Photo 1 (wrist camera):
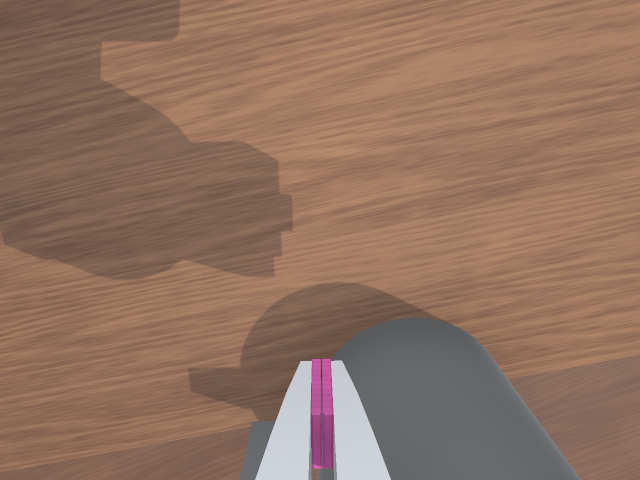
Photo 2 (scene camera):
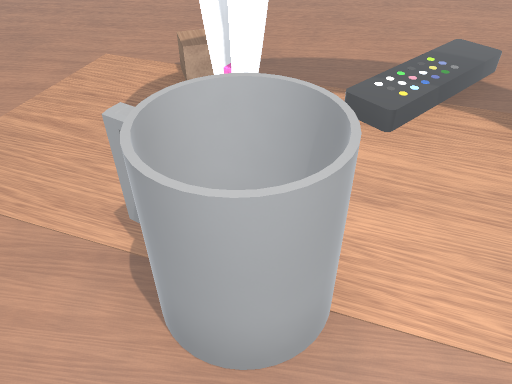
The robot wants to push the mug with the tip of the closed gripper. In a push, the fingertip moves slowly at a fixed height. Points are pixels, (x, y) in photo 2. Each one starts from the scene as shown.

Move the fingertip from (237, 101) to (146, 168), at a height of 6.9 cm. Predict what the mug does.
It slides, and turns counterclockwise by about 30° (seen from above).

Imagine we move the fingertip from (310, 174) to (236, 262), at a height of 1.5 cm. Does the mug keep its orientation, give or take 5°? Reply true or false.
true

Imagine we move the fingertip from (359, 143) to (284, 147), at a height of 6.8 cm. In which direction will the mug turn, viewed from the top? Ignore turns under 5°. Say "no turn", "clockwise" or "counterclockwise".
counterclockwise
